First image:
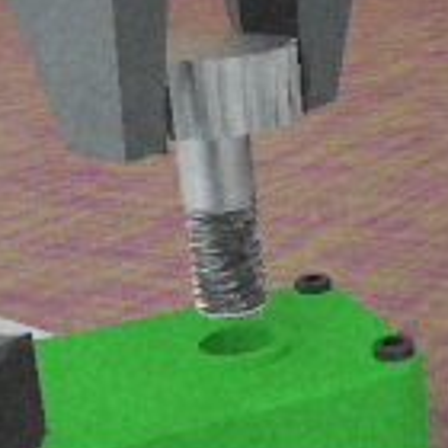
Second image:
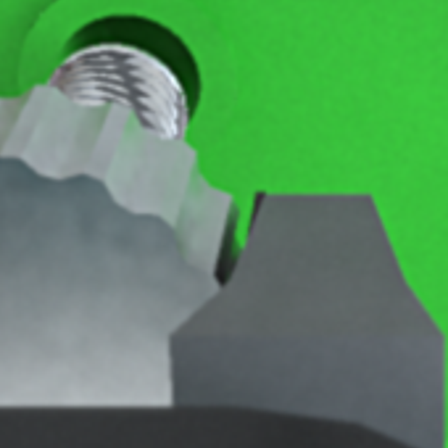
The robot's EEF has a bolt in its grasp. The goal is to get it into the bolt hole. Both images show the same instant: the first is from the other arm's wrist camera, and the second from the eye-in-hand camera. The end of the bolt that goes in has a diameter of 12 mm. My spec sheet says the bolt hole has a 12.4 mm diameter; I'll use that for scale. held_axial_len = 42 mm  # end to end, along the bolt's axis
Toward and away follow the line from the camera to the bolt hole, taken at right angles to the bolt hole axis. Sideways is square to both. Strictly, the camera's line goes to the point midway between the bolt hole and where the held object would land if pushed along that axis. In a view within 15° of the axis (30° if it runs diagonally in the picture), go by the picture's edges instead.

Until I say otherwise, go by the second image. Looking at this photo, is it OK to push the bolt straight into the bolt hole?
Yes. It's lined up and straight, so slide it straight in.

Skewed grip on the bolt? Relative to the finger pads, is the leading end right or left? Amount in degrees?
0°
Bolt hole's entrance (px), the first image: (236, 340)
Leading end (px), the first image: (233, 307)
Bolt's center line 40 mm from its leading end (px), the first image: (202, 62)
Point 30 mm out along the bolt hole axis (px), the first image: (214, 163)
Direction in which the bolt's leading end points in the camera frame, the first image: [0.05, 0.94, 0.34]
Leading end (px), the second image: (115, 109)
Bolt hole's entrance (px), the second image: (127, 83)
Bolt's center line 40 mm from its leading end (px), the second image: (16, 352)
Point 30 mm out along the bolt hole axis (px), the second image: (65, 241)
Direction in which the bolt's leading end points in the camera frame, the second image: [0.01, -0.38, 0.93]
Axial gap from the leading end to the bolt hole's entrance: 5.8 mm
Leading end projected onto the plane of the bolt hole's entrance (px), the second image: (126, 83)
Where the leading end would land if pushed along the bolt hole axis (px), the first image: (237, 340)
